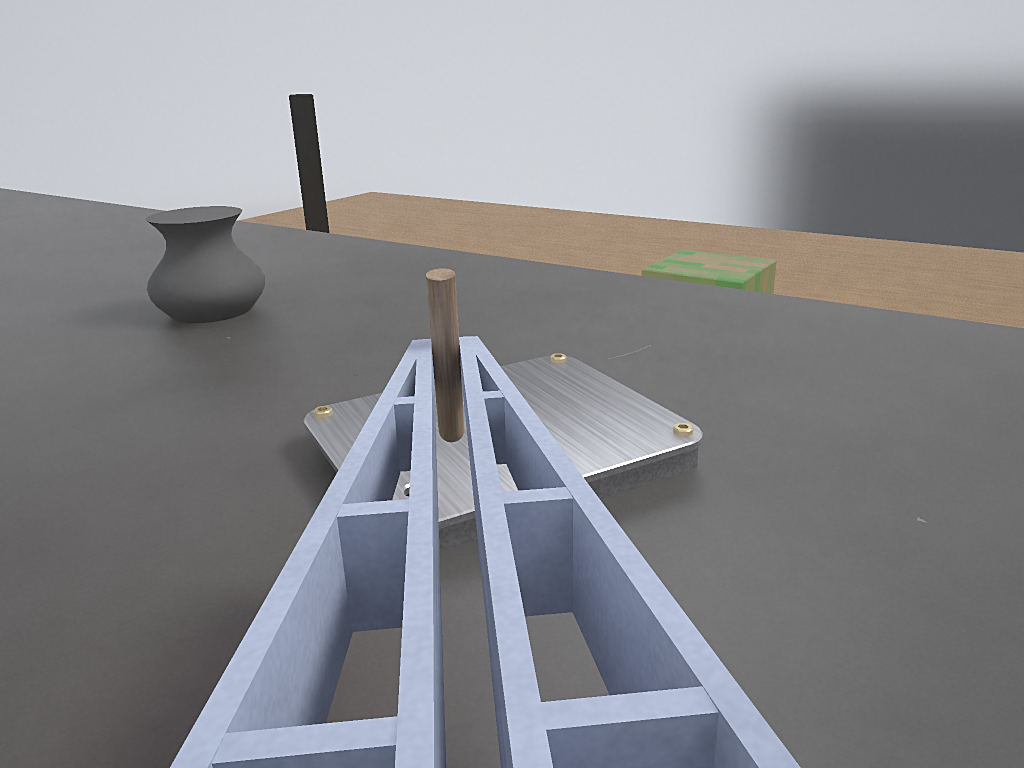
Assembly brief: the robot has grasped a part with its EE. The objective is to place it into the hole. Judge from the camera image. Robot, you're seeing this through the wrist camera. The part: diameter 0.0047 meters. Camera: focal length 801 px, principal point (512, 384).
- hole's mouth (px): (415, 489)
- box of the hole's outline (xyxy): [403, 483, 428, 495]
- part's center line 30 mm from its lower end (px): (441, 286)
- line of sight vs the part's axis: 55 degrees
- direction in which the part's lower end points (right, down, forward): [0.02, 0.85, 0.52]
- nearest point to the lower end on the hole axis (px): (407, 395)
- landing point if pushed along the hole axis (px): (459, 542)
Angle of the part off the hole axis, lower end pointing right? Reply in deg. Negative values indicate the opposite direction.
+1
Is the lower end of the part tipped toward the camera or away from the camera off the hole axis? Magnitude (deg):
away, 9 degrees
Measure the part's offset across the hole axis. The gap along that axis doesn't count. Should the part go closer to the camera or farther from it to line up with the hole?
Farther
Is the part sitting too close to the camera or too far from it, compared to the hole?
Too close
